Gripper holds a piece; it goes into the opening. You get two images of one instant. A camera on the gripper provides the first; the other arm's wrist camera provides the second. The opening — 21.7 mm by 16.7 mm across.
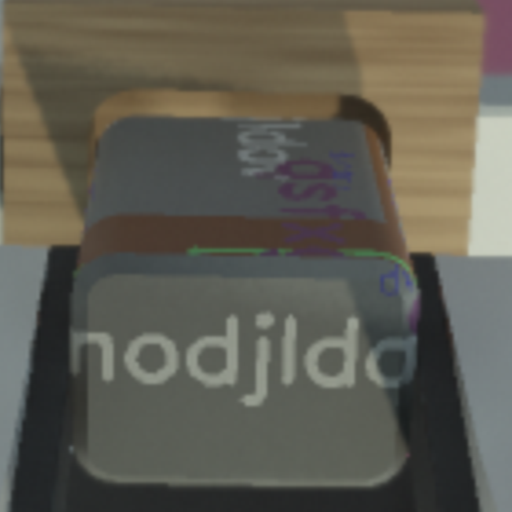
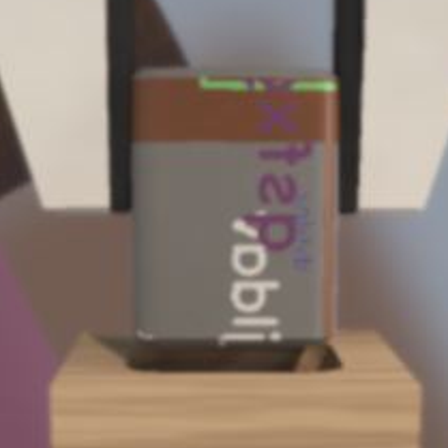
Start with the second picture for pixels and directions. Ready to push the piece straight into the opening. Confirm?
Yes. It's lined up and straight, so push it straight in.
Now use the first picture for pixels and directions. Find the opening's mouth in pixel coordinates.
[238, 202]
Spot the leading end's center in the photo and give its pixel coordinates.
[238, 213]
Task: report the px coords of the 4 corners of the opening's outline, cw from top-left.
[88, 88], [394, 95], [381, 310], [87, 304]
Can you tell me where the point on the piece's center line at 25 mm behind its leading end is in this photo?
[243, 368]
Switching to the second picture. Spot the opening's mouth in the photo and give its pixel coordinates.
[232, 355]
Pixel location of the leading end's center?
[232, 334]
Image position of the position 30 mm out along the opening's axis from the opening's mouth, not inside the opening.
[233, 61]
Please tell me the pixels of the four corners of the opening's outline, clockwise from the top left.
[133, 340], [328, 340], [347, 372], [121, 372]
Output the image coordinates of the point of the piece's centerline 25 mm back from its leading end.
[233, 88]
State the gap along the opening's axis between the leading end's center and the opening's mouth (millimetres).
2 mm
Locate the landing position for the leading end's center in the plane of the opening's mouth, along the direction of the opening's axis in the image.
[232, 355]
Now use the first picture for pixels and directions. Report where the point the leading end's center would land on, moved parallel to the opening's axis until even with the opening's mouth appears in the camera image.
[238, 202]
